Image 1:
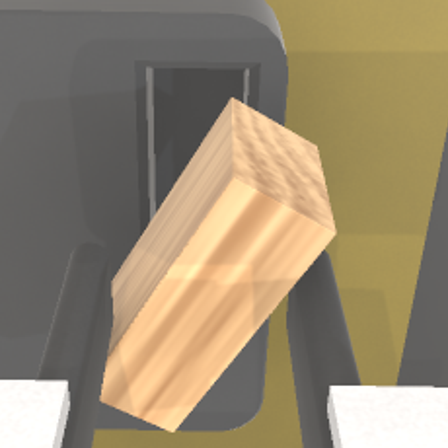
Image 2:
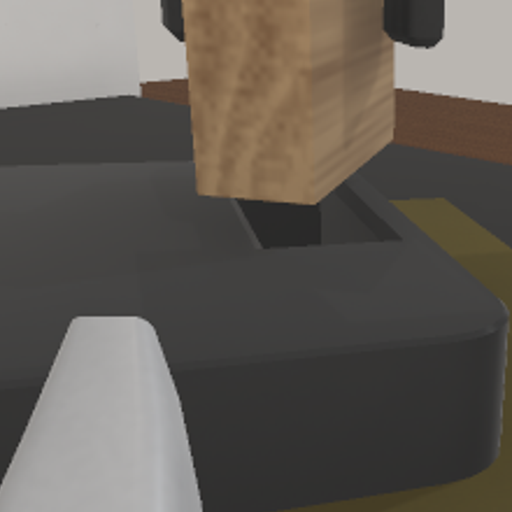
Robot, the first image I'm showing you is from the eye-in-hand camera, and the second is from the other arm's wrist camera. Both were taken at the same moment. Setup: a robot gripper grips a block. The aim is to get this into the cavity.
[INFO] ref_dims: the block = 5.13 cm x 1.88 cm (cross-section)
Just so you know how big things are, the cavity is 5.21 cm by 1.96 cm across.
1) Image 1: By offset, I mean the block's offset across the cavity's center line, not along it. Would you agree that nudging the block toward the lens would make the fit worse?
No

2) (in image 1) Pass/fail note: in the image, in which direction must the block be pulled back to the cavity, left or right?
Left

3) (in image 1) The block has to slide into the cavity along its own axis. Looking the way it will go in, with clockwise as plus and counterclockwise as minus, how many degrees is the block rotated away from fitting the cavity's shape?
+30°

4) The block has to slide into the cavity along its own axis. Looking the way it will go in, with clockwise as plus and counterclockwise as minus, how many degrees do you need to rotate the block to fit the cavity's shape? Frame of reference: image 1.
-30°

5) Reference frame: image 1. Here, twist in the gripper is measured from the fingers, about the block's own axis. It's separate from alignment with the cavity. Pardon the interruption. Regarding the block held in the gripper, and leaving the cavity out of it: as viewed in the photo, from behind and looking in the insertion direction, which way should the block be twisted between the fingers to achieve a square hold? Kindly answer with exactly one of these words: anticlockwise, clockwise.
anticlockwise

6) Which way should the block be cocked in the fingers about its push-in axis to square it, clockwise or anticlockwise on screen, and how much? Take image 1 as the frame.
anticlockwise, 30°

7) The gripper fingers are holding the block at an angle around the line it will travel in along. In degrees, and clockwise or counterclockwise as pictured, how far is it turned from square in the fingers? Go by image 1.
30 degrees, clockwise
